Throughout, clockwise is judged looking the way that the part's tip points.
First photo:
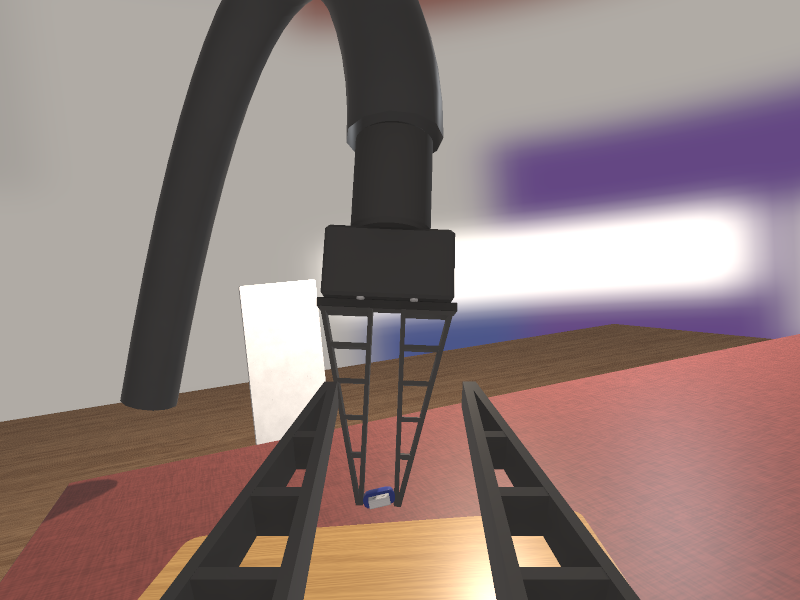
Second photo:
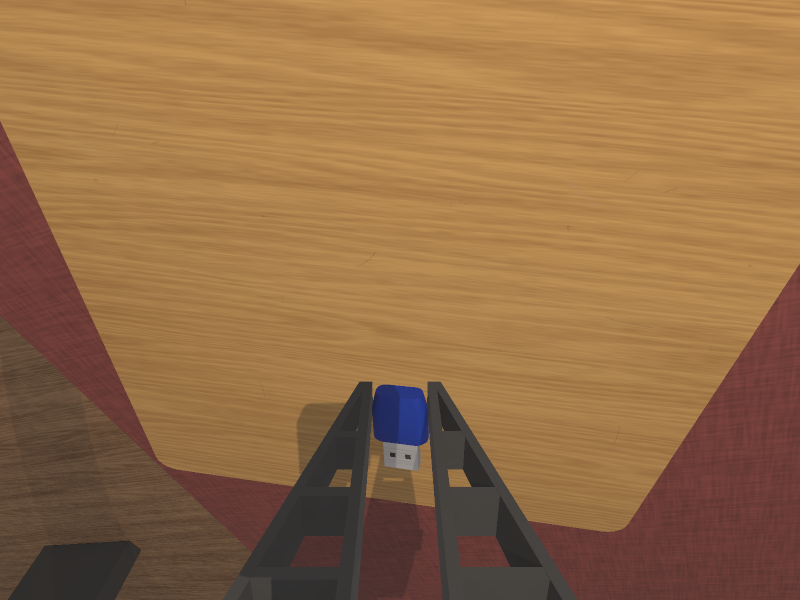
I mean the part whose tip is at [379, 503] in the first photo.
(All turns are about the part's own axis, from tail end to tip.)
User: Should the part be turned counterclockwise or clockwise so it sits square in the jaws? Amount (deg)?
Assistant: Counterclockwise, 14°
